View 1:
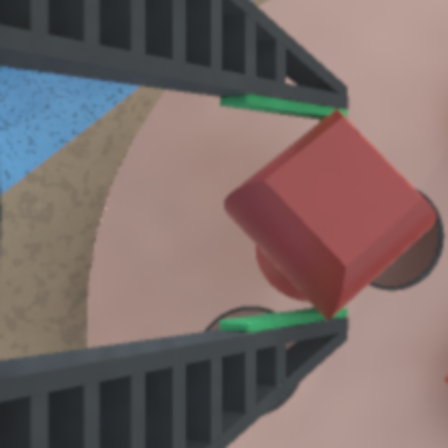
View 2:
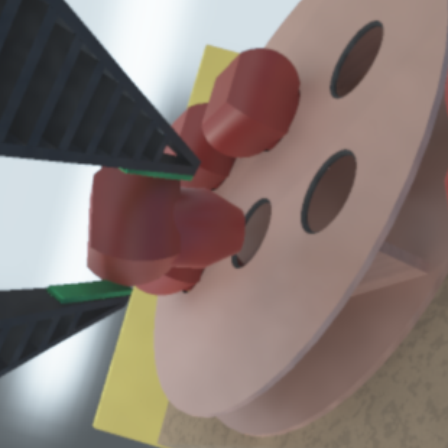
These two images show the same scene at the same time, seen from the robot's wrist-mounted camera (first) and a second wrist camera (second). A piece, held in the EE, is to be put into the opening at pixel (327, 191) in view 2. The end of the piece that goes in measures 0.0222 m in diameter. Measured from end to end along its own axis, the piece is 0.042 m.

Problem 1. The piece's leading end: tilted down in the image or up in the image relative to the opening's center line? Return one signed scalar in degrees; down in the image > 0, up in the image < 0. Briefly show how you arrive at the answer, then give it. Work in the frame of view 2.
Leading end at (239, 230)
30 mm back along its center line: (133, 224)
If it were straight, that would be at (143, 188)
The difference has a component of 38.1 px down in the image
At about 3.66 px/mm, that's 38.1 / 3.66 = 10.4 mm
Its tail end leans asin(10.4 / 30) = 20° that way, so its leading end points up in the image
Final answer: -20
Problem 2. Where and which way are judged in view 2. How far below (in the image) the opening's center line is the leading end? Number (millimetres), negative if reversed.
+19.8
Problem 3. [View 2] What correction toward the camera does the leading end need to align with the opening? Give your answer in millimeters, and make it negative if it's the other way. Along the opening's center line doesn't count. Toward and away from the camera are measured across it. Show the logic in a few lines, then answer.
Leading end at (239, 230), opening at (327, 191)
Gap along the axis ≈ 13.0 mm
Pushed straight in, it lands at (278, 247)
Its miss has a component of 19.8 px away from the camera
Scale that way ≈ 1.53 px/mm
Offset = 19.8 / 1.53 = 12.9 mm
Final answer: +12.9
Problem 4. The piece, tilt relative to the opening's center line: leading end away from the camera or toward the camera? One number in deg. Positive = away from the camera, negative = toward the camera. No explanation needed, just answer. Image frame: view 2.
-4
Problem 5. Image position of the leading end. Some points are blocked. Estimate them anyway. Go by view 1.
(301, 264)
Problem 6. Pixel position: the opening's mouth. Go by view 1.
(250, 361)
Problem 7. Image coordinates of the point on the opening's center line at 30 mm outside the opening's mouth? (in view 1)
(273, 384)
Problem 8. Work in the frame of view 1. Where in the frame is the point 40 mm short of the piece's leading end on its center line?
(342, 194)
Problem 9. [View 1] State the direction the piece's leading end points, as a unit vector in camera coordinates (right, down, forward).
[-0.24, 0.35, 0.91]
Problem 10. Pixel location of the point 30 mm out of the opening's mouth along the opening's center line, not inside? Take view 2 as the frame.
(230, 144)
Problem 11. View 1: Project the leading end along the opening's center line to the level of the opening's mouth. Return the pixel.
(289, 261)
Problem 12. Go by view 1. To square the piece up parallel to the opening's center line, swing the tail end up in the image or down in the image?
Down
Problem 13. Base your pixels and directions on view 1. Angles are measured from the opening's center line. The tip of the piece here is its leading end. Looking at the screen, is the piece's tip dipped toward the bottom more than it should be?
Yes
